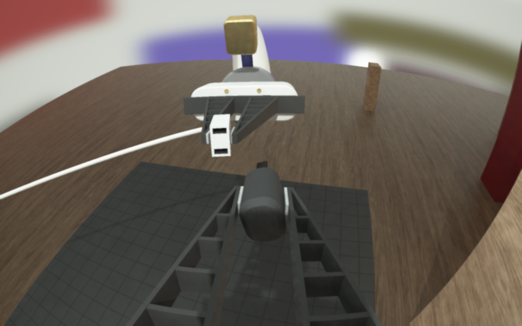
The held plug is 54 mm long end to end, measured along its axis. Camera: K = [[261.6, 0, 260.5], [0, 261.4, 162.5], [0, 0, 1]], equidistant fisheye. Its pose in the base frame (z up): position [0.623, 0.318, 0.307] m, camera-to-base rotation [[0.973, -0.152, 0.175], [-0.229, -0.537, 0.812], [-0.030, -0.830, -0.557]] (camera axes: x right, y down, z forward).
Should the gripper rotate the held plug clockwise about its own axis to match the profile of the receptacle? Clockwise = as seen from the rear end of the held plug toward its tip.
yes
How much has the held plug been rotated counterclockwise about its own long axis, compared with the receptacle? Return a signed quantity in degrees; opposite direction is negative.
15
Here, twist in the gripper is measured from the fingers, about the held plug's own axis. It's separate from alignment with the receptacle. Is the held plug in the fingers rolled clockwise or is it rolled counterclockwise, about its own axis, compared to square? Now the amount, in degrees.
counterclockwise, 16 degrees
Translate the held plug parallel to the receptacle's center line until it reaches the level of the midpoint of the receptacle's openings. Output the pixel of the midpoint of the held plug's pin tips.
(264, 171)
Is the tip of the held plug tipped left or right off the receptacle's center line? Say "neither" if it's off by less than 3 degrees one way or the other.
right
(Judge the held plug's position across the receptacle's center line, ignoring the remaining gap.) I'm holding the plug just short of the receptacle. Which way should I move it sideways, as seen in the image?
Left.
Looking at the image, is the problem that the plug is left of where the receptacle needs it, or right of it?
It's right of it.
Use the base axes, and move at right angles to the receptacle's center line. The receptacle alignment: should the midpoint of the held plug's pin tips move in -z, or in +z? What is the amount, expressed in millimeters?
+z, 21.4 mm
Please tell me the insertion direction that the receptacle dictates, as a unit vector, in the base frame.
[0.13, 0.97, -0.18]
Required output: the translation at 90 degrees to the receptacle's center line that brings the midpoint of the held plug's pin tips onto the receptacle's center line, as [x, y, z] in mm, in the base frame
[-24.7, 7.4, 21.4]
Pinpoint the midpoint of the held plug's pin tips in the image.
(264, 171)
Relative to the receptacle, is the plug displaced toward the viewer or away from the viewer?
Away from the viewer
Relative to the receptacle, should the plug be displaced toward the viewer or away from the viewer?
Toward the viewer
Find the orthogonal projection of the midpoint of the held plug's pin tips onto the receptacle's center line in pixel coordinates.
(220, 141)
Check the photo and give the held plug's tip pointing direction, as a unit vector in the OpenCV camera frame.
[0.03, -0.39, 0.92]
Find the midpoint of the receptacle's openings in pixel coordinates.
(220, 141)
